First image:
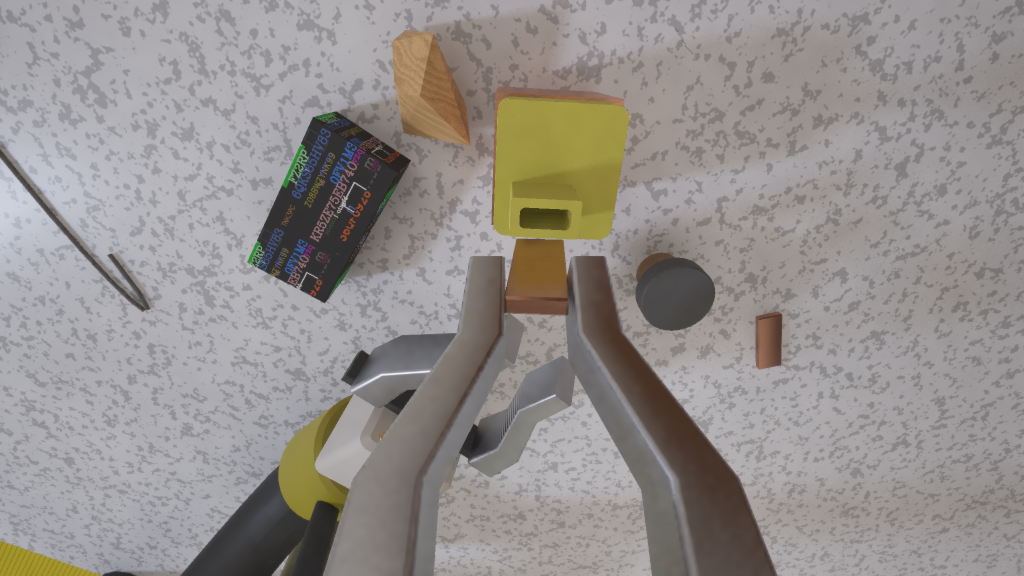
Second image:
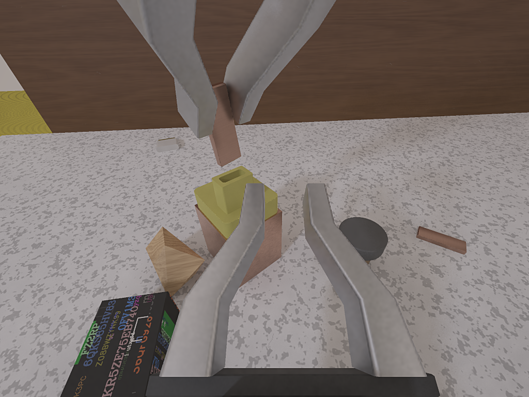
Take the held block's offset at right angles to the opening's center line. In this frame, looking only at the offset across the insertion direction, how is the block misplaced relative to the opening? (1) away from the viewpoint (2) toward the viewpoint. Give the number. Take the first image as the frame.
1
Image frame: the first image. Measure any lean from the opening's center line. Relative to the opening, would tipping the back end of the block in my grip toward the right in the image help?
Yes
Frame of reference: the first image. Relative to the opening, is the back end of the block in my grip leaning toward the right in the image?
No
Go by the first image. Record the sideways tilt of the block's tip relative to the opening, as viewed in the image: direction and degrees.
Right, 4.5°
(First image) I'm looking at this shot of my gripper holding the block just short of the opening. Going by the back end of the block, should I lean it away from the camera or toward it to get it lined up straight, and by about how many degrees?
Away from the camera, 2.7°
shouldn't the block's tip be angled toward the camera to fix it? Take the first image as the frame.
yes
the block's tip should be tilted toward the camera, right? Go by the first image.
yes
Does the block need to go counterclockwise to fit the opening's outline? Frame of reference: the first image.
No
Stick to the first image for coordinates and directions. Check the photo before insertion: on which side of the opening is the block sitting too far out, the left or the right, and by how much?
The left, 4.0 mm
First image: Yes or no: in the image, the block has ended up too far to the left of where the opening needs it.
Yes
